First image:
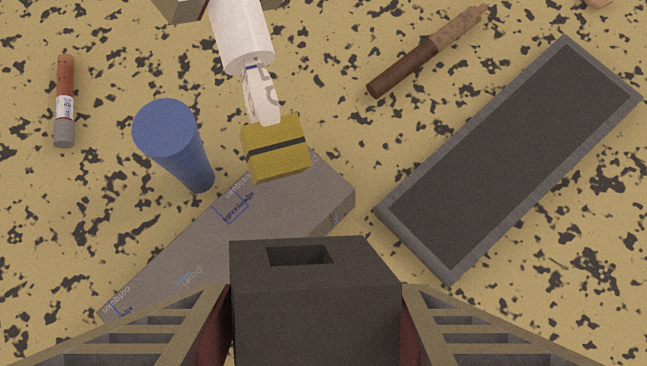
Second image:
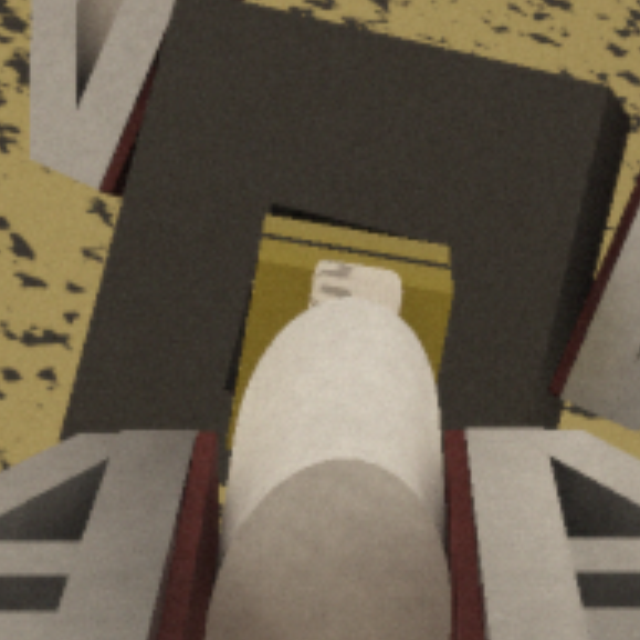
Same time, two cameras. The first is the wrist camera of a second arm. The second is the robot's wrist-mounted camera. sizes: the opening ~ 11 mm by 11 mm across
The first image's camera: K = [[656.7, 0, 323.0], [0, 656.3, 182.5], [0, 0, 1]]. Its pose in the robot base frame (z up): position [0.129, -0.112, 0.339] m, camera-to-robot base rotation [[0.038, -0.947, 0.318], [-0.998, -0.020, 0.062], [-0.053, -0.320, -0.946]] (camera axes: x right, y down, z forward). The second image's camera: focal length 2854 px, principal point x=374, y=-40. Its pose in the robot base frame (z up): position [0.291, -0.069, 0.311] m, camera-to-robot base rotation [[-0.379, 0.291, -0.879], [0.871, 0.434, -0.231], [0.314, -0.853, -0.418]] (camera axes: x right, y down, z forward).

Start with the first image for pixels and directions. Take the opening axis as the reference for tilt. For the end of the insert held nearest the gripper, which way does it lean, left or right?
left
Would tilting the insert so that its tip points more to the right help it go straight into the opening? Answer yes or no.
no
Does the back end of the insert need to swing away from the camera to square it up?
No
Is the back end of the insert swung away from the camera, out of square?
Yes
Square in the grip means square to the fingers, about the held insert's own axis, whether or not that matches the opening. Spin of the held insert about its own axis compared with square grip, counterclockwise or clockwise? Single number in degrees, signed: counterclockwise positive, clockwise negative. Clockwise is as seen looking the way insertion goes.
-10.3
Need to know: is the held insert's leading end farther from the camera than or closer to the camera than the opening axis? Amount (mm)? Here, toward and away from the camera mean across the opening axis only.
Closer, 0.3 mm
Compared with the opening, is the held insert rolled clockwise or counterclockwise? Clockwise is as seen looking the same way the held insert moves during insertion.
Counterclockwise
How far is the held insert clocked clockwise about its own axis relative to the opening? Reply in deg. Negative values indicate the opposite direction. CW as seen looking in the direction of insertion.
-2.8
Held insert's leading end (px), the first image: x=281, y=176
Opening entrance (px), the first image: x=298, y=255
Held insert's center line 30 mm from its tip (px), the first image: x=235, y=12
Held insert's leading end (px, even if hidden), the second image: x=341, y=316
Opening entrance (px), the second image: x=338, y=318
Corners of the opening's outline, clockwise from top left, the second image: x=271, y=203, x=453, y=247, x=406, y=437, x=223, y=389
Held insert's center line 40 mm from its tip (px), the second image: x=328, y=611
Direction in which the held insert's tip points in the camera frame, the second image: [0.00, -0.16, 0.99]
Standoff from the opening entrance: 14.5 mm
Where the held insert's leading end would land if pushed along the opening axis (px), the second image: x=386, y=332
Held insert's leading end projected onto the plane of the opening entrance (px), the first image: x=282, y=255
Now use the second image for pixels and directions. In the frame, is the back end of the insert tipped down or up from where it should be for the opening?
down
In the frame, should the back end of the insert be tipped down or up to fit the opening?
up
